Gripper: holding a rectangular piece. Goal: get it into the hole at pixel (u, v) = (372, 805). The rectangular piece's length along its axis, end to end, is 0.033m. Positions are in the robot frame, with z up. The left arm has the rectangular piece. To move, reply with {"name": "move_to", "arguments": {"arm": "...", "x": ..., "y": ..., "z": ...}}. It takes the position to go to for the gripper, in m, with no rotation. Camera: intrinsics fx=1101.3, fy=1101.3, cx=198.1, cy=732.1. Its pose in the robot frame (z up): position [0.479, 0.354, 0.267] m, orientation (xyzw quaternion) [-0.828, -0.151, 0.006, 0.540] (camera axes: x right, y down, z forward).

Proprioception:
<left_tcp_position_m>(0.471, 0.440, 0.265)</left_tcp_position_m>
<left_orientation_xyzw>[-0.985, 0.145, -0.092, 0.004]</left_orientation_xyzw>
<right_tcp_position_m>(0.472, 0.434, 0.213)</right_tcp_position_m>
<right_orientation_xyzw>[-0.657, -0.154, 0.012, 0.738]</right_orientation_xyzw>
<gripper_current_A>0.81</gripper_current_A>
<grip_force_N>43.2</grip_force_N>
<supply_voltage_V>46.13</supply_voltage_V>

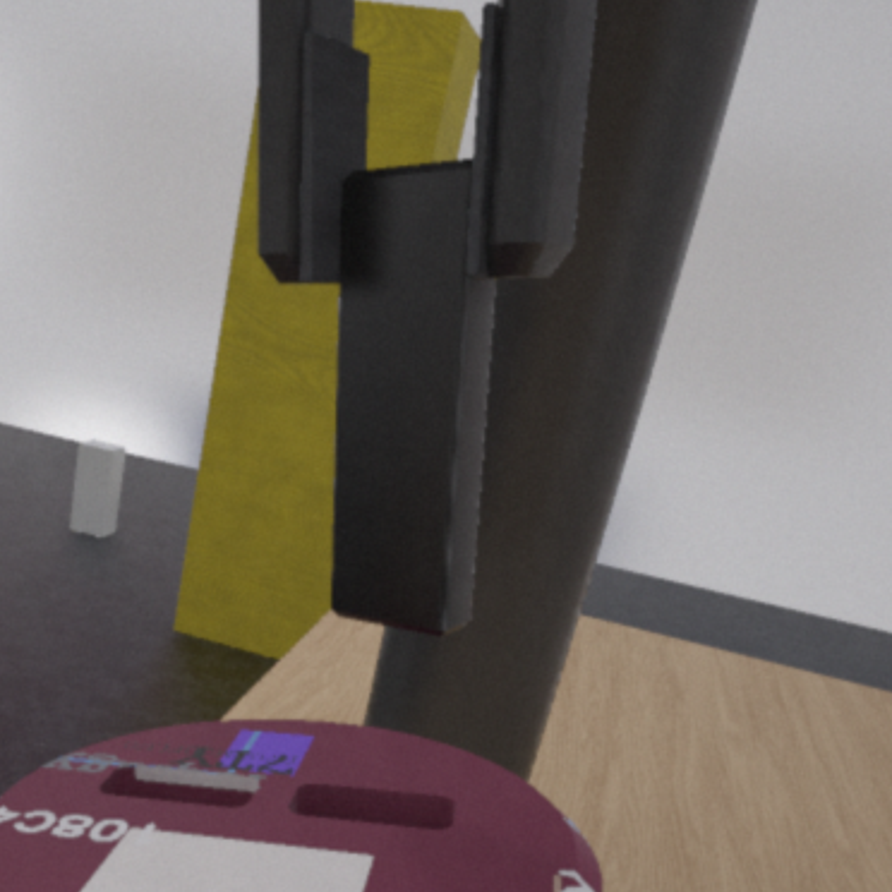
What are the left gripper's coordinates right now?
(0.471, 0.440, 0.265)
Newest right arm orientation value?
[-0.657, -0.154, 0.012, 0.738]
